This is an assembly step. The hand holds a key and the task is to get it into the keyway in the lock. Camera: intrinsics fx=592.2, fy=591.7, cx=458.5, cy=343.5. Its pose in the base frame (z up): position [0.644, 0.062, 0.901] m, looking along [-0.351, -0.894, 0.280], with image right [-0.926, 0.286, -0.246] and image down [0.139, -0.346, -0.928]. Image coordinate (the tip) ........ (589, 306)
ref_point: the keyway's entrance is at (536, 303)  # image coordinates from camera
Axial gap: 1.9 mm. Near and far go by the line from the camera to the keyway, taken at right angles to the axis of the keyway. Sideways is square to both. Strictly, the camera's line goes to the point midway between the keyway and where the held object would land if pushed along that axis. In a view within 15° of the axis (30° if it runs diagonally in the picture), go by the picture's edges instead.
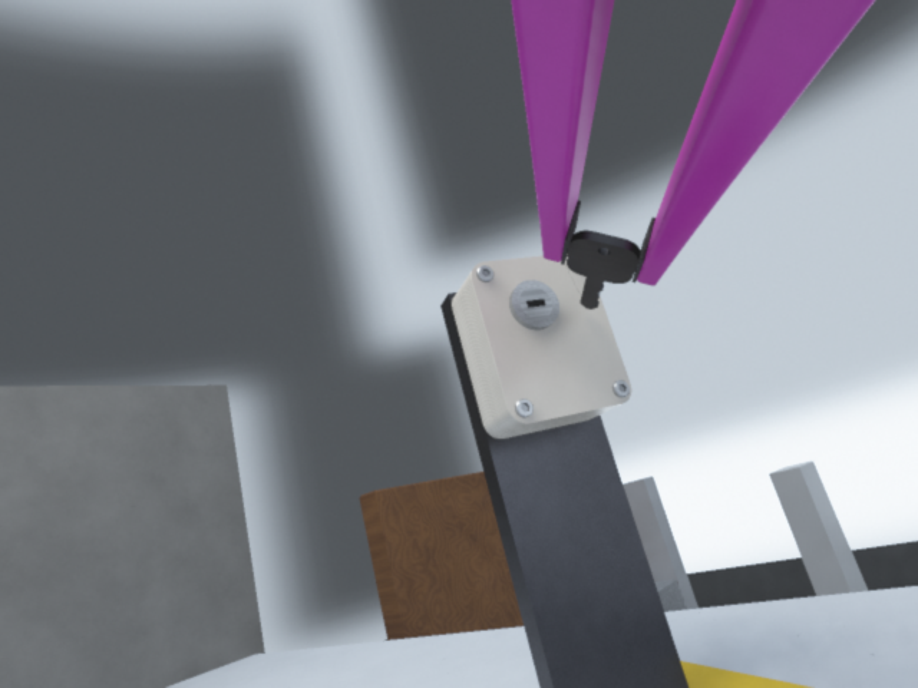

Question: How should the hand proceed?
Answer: Tilt the key's tail end 16° toward the bottom of the picture and 14° away from the viewer, pivoting on its tip. Turn it 34° anticlockwise, as seen from its tail end. Shift the key 1.44 cm toward the top of the picture and 1.55 cm toward the viewer. Then slide it straight in.
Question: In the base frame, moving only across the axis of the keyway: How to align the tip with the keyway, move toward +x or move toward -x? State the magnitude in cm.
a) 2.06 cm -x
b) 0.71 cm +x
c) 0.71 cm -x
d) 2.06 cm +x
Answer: d
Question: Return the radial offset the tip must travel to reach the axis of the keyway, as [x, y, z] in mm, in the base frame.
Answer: [20.6, 0.0, 4.8]
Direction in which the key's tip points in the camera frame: [0.08, 0.40, 0.91]
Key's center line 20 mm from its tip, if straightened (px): (616, 283)
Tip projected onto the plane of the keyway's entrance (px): (586, 308)
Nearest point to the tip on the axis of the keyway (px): (538, 301)
